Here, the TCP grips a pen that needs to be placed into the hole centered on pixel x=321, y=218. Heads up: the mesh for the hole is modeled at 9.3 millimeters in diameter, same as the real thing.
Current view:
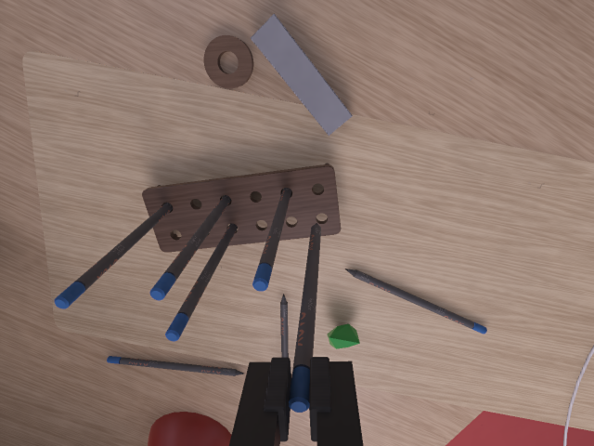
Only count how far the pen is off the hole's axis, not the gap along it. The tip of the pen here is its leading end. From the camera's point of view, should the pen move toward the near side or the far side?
Toward the far side.
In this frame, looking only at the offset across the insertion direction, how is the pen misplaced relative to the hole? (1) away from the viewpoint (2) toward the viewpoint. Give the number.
2
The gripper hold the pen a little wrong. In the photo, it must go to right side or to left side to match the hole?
Right side
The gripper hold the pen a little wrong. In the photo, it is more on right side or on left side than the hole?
Left side
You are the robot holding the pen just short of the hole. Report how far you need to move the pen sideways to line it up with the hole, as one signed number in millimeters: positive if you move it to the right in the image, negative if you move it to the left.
+3.8 mm
